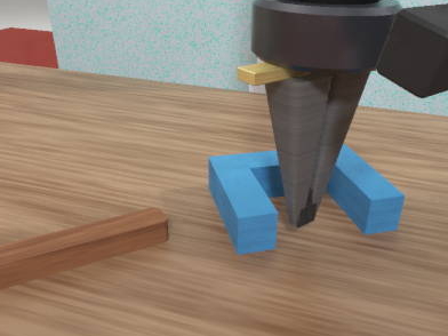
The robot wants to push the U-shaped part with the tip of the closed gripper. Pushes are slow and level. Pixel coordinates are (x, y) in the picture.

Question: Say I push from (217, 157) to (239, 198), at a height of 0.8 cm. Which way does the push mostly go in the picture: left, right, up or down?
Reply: down

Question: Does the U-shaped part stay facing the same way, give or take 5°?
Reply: No.
